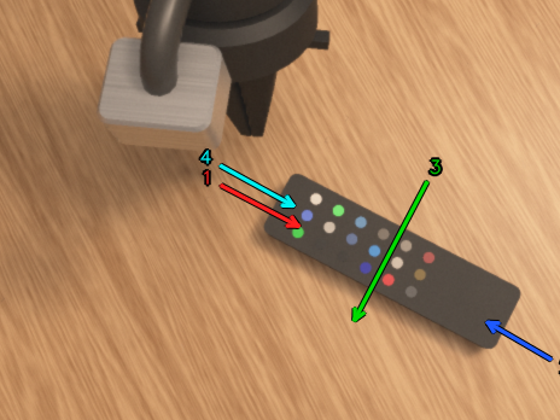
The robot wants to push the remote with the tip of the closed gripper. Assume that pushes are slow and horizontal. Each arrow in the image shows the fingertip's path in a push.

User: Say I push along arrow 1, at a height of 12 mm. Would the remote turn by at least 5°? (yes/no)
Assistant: no
